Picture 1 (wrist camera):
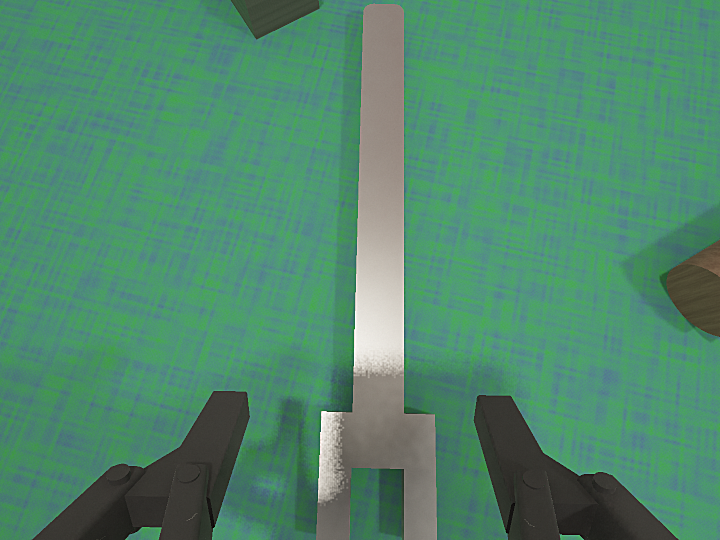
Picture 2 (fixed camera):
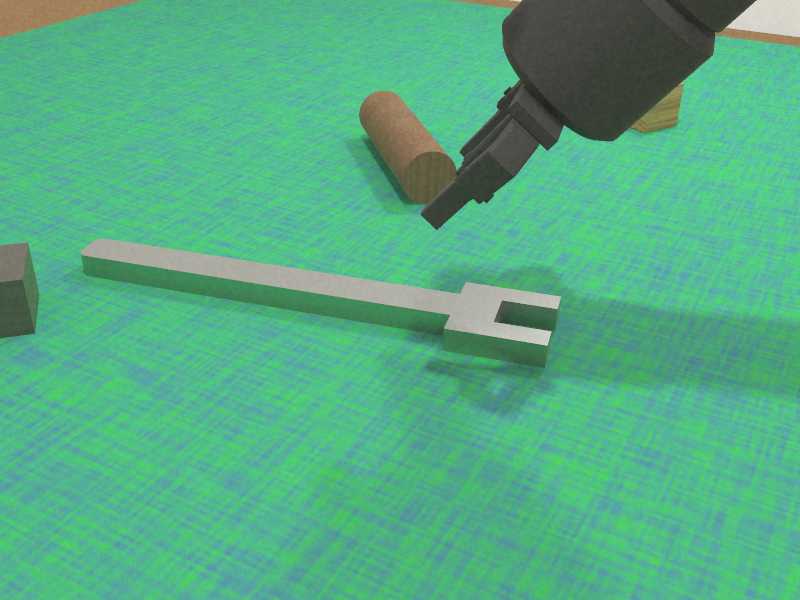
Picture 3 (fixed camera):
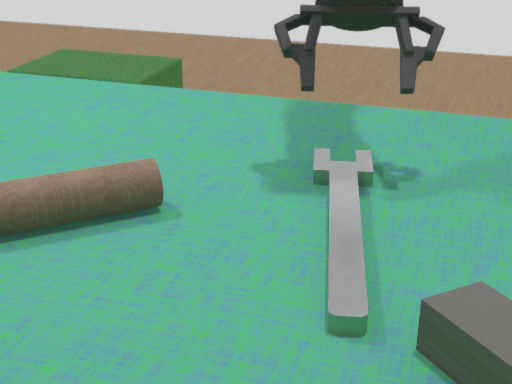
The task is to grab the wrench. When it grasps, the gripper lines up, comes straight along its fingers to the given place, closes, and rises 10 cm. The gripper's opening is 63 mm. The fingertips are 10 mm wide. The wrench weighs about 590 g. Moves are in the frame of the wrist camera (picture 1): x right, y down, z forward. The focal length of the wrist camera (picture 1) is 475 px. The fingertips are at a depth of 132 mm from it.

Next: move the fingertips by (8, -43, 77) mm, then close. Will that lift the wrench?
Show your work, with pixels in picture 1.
Open fingertips: (308, 257) and (452, 259)
Their height above the table: 15 mm
Way in: clear.
The fingers overlap it by 1 mm from their tips.
Width at the pads: 20 mm
Once gripped, the pads press on it head-on.
Weight: about 590 g
Center of mass: (379, 261)
The pads can hold that.
Answer: Yes
